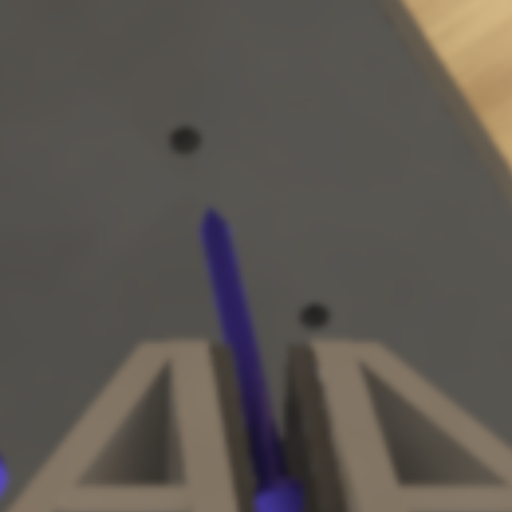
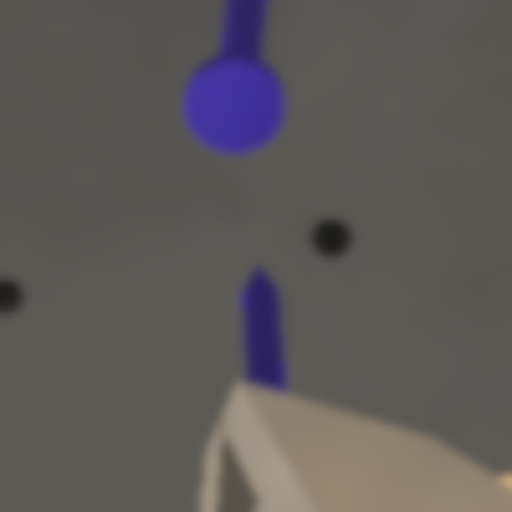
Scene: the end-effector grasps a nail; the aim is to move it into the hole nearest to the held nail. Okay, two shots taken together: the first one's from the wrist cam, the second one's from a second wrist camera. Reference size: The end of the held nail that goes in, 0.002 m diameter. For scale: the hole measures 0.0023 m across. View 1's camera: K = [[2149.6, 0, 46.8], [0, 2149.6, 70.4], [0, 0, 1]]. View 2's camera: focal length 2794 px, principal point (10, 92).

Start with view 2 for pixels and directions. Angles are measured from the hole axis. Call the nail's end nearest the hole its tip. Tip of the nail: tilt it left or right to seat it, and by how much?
Right by 4°
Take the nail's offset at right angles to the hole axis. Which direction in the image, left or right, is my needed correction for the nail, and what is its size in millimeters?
Right, 3.8 mm
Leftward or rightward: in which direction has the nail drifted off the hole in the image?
Leftward
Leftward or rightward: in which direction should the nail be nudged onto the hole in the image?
Rightward
